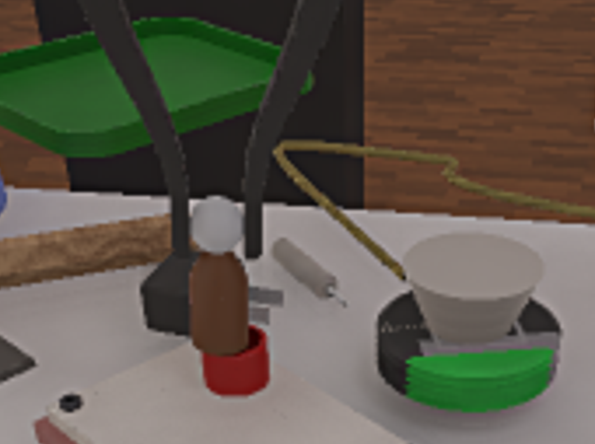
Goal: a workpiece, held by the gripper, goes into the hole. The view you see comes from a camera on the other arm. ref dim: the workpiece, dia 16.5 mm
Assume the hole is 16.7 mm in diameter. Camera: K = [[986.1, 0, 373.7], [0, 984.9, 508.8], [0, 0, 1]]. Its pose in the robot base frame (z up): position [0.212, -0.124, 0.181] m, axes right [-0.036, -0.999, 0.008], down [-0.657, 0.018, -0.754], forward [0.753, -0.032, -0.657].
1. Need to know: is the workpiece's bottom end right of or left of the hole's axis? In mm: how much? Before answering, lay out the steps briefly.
Leading end at (220, 342), hole at (233, 339)
Gap along the axis ≈ 0.7 mm
Pushed straight in, it lands at (220, 344)
Its miss has a component of 13.4 px left
Scale that way ≈ 3.42 px/mm
Offset = 13.4 / 3.42 = 3.9 mm
So: left, 3.9 mm
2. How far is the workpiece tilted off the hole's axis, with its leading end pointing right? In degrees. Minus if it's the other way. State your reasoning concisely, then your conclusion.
Leading end at (220, 342)
30 mm back along its center line: (217, 245)
If it were straight, that would be at (209, 247)
The difference has a component of 7.7 px right
At about 3.69 px/mm, that's 7.7 / 3.69 = 2.1 mm
Its top leans asin(2.1 / 30) = 4° that way, so its leading end points left
So: -4
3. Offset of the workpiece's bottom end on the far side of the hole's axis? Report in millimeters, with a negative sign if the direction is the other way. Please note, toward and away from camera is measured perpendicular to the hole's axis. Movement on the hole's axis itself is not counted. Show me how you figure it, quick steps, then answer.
Leading end at (220, 342), hole at (233, 339)
Gap along the axis ≈ 0.7 mm
Pushed straight in, it lands at (220, 344)
Its miss has a component of 4.2 px toward the camera
Scale that way ≈ 1.78 px/mm
Offset = 4.2 / 1.78 = 2.4 mm
So: -2.4
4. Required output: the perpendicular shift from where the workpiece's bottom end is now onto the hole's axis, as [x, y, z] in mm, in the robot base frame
[2.8, -3.6, 0.0]
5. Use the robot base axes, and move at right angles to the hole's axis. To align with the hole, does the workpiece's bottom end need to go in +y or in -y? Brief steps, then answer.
Move right ≈ 3.9 mm, along [0.13, -0.99, 0.00]
Move away from the camera ≈ 2.3 mm, along [0.99, 0.13, 0.00]
y: 3.9 × -0.99 + 2.3 × 0.13 = -3.6 mm
So: -y
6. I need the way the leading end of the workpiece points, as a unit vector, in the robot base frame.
[-0.03, 0.07, -1.00]
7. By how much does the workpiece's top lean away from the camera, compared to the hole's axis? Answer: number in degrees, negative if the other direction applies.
1
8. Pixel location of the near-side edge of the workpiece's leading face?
(221, 355)
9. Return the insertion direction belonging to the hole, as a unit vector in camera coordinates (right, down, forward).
[-0.01, 0.75, 0.66]
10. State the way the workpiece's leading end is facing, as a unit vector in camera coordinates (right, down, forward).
[-0.07, 0.77, 0.63]
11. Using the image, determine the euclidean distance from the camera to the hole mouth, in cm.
29.9 cm
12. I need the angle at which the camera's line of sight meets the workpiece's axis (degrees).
60°
